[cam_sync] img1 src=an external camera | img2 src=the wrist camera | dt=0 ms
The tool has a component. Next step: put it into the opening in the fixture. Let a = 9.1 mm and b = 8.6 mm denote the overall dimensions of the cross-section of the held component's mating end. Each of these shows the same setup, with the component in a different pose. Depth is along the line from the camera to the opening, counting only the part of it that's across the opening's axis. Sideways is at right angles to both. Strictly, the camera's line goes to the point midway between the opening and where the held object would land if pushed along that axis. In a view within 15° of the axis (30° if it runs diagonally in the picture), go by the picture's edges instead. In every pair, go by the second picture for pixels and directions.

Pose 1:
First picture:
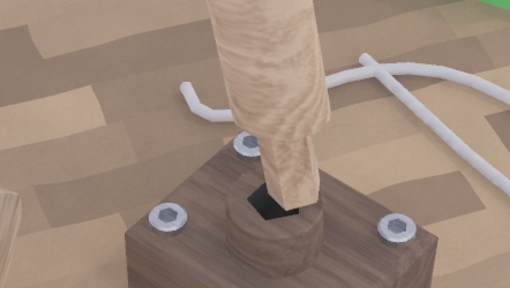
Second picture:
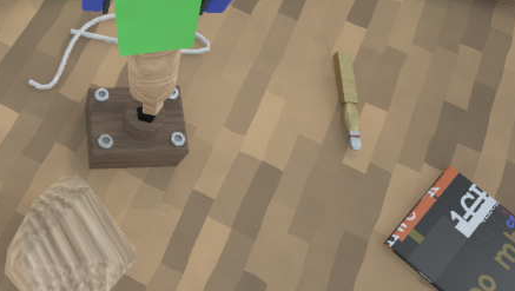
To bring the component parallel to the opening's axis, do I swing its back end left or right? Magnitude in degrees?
11.4° right
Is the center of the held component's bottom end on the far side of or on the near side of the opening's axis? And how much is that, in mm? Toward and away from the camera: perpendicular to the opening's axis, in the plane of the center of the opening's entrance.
3.5 mm to the far side
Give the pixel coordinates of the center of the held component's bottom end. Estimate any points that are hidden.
(151, 106)

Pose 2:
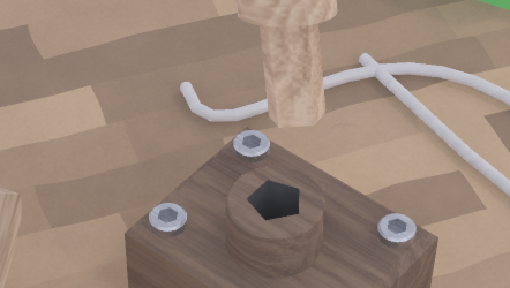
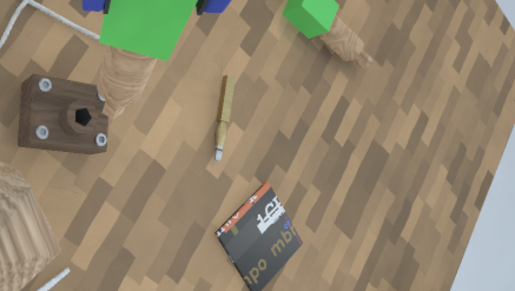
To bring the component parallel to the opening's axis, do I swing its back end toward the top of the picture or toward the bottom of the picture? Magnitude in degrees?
22.9° down
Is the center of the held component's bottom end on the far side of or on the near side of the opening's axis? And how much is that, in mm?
3.3 mm to the far side
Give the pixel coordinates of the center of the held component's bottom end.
(112, 109)

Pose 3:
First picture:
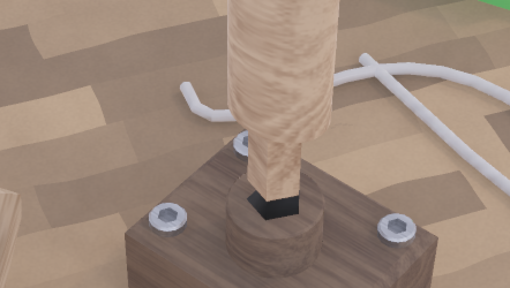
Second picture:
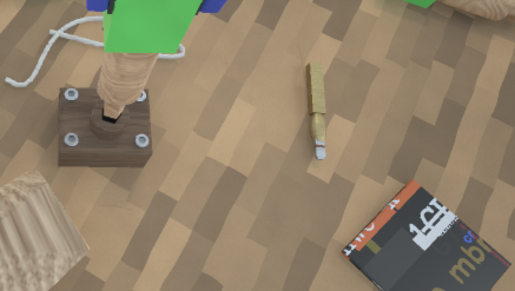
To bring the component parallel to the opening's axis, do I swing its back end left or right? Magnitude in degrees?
0.0°
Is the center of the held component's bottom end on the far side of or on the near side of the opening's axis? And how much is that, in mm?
0.0 mm
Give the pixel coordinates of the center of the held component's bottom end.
(112, 109)

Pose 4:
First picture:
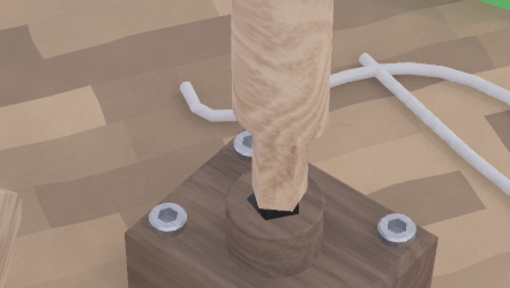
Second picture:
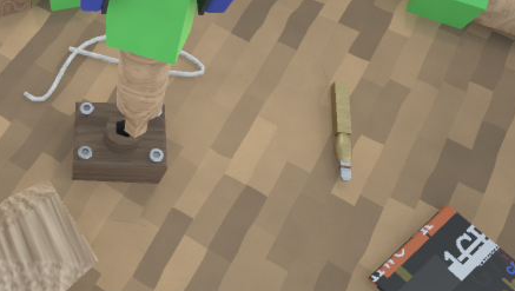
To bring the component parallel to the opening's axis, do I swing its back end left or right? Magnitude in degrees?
5.8° right
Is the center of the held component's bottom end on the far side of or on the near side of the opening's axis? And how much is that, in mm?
2.9 mm to the near side
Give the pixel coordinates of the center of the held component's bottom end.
(135, 128)
